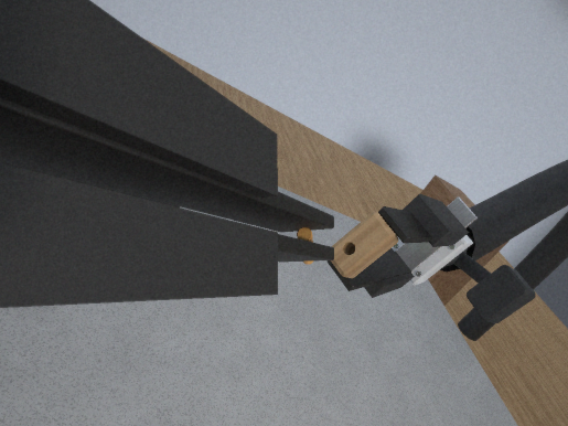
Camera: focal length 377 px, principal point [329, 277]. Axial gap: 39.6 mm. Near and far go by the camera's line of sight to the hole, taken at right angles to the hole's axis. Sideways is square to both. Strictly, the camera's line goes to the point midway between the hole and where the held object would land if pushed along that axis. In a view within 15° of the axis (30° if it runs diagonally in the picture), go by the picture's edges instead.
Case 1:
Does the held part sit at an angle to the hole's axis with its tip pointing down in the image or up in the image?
down

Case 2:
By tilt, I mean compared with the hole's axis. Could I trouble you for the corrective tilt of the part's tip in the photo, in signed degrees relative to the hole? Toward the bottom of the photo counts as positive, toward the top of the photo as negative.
-15.8°
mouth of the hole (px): [349, 248]
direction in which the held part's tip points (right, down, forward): [-0.02, 0.22, 0.97]

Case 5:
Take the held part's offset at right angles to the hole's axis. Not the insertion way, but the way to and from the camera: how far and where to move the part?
3.3 mm closer to the camera
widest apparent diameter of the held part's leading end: 13 px
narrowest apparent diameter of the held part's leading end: 12 px

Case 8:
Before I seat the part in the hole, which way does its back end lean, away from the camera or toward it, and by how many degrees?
Toward the camera, by 14.8 degrees.
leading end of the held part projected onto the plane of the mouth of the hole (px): [336, 266]
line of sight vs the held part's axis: 15.8°
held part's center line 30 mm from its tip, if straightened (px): [276, 249]
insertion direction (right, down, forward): [0.32, 0.06, 0.95]
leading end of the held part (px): [308, 258]

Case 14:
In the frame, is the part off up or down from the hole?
down

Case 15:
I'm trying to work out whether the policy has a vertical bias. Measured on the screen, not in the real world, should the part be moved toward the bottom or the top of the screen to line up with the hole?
Top
